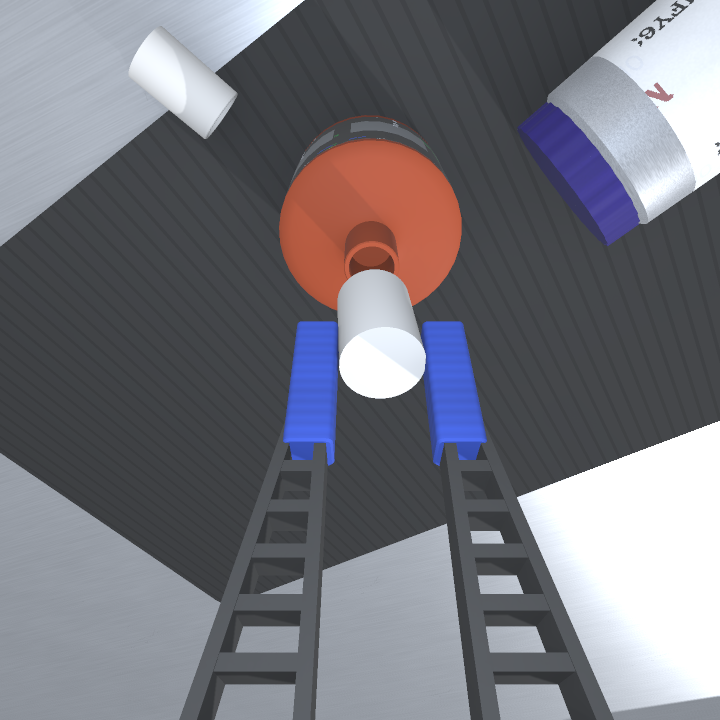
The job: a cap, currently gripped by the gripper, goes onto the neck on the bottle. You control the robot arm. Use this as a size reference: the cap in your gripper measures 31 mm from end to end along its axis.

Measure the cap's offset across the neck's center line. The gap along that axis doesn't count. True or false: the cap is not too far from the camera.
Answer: False
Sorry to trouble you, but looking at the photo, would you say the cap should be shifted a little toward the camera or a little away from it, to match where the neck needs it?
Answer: toward
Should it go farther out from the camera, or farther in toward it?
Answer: Farther in toward the camera, 2.5 mm.
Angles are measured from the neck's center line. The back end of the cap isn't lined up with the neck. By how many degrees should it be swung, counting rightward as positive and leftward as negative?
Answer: -3°
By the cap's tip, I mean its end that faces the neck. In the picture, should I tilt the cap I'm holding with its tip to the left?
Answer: No
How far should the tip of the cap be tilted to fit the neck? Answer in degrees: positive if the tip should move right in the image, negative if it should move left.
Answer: +3°
